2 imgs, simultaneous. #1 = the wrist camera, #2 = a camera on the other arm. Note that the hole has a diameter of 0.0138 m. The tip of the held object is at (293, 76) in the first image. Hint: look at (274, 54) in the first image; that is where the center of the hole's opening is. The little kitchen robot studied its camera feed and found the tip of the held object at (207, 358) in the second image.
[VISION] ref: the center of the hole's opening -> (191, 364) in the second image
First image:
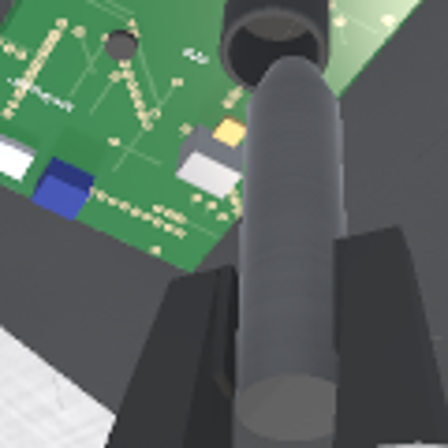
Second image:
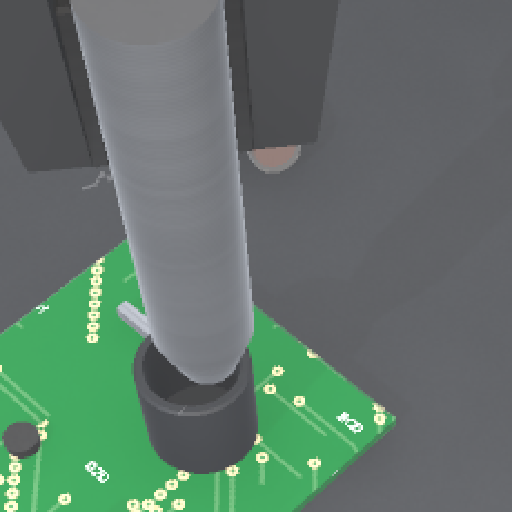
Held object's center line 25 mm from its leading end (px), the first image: (293, 196)
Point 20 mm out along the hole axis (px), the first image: (268, 136)
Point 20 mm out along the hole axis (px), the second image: (173, 264)
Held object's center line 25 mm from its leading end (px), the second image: (187, 239)
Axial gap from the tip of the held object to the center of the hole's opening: 3.8 mm
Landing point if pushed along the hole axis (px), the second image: (210, 376)
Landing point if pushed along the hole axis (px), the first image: (294, 62)

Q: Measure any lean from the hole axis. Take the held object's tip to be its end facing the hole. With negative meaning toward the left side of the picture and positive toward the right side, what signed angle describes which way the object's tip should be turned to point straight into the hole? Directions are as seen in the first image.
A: +2°

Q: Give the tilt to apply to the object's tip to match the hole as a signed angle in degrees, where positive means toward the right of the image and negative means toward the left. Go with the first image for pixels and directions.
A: +2°

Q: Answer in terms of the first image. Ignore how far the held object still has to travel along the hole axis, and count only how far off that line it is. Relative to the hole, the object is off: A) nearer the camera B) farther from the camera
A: B

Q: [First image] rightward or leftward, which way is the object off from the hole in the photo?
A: rightward

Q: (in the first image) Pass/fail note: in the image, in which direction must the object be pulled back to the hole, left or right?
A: Left

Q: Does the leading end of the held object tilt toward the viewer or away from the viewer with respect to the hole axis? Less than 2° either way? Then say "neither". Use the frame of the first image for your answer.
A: Toward
